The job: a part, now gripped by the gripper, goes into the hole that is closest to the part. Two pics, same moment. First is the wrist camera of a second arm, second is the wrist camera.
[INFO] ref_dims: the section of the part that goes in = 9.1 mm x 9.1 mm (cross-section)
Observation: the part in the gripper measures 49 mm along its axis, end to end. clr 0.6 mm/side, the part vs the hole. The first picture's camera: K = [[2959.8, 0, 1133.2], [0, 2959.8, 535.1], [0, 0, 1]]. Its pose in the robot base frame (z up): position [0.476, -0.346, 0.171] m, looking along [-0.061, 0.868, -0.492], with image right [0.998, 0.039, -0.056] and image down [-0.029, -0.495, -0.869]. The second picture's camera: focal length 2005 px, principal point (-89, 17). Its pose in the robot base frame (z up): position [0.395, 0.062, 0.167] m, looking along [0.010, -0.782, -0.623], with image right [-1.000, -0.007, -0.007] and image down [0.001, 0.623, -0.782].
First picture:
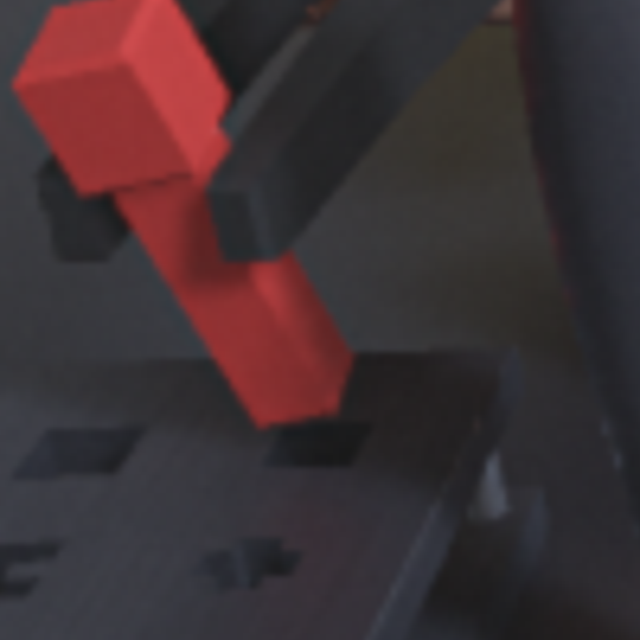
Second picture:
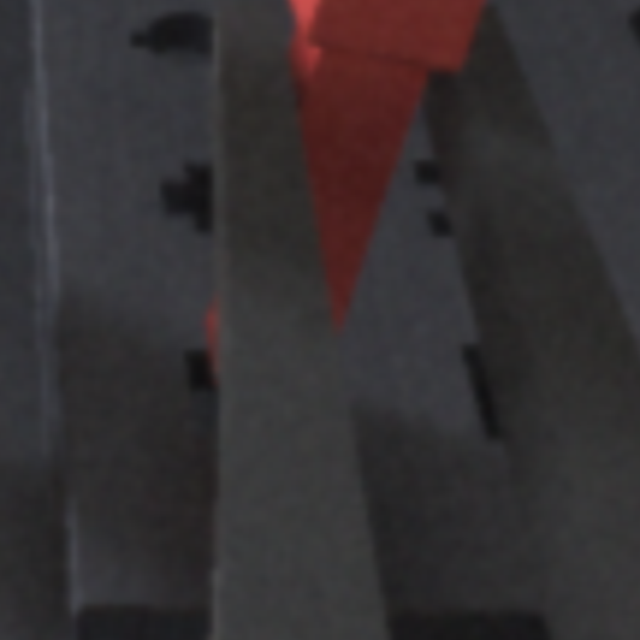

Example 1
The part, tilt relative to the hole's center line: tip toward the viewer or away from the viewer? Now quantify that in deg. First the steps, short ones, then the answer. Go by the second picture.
If it were straight, the part would be seen about 42° from end-on
It's seen about 59° from end-on
Its tail end leans 59 - 42 = 17° away from the viewer, so its tip points toward the viewer
Final answer: toward, 17°

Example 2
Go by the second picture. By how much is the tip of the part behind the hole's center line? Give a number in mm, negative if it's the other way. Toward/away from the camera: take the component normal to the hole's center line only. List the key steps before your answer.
The second picture: tip at (258, 367), hole at (245, 391)
The first picture: tip at (309, 395), hole at (317, 445)
Let g be the gap along the axis, d the offset away from the second picture's camera, and s the offset to the right in the second picture
s ≈ 0.8 mm
In the second picture it looks 2.4 mm out along the axis: 0.66 g + 0.75 d = 2.4
In the first picture it looks 5.6 mm out along the axis: 0.9 g - 0.36 d + 0.25 s = 5.6
Solving: g = 5.4 mm, d = -1.5 mm
Final answer: -1.5

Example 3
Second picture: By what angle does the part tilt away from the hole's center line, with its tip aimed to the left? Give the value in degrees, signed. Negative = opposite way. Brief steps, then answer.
Tip at (258, 367)
30 mm back along its center line: (352, 73)
If it were straight, that would be at (295, 117)
The difference has a component of 51.4 px to the right
At about 12.4 px/mm, that's 51.4 / 12.4 = 4.1 mm
Its tail end leans asin(4.1 / 30) = 8° that way, so its tip points to the left
Final answer: +8

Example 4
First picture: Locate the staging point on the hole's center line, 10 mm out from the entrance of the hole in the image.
(300, 363)

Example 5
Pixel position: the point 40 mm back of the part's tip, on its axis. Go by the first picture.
(132, 105)

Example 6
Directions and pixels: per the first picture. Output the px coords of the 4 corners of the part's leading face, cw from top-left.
(285, 377), (349, 365), (332, 413), (267, 425)

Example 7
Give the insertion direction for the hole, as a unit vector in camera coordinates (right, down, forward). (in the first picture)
[0.06, 0.87, 0.49]

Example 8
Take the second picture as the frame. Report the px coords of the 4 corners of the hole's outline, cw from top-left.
(183, 349), (293, 349), (309, 436), (194, 436)

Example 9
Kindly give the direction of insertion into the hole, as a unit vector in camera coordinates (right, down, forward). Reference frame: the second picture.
[0.01, 0.78, 0.62]

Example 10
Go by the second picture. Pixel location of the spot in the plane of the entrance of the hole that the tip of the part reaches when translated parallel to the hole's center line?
(252, 406)

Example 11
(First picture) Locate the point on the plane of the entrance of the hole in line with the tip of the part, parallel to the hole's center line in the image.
(318, 438)
